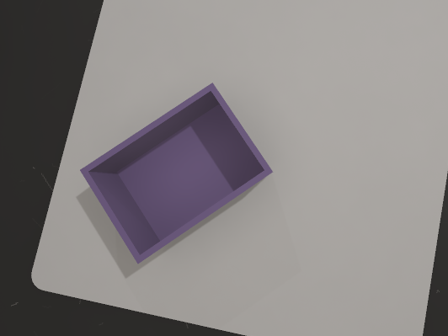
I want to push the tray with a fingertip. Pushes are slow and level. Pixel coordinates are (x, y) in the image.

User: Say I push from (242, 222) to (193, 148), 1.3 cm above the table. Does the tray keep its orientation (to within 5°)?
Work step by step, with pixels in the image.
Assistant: In the image, it goes mostly up.
The center of mass is at (185, 171).
The push's line passes right of the center of mass.
Pushing up, right of the center of mass, turns it counterclockwise.
Answer: No.
